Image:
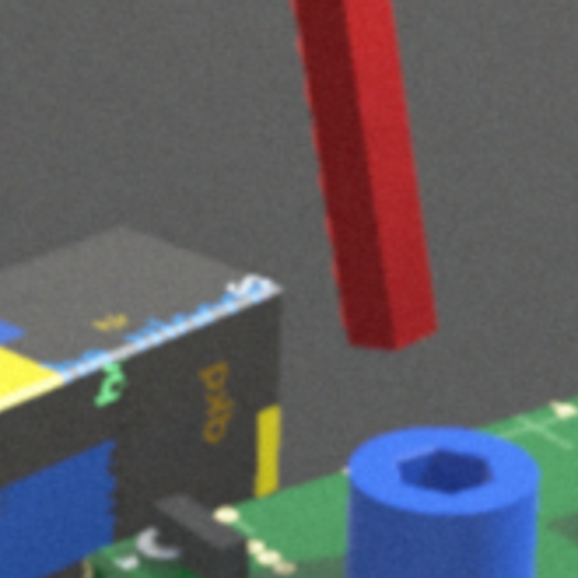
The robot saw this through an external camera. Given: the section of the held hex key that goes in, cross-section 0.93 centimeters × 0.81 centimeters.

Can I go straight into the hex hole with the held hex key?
Not yet. Swing the held hex key's top 9.1° right and 7.3° away from the camera, pivoting on its tip. Shift the held hex key 5.3 mm right and 4.3 mm away from the camera. Then guide it straight in.
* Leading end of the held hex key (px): [390, 329]
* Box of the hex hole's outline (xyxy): [396, 448, 491, 492]
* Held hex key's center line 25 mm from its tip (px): [353, 83]
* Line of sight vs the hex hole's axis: 63.6°
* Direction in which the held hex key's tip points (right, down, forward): [0.12, 0.90, 0.42]
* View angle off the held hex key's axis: 59.0°
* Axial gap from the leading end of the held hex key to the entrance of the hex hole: 15.8 mm
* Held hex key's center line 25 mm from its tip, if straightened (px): [400, 66]
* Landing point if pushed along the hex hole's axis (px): [384, 489]
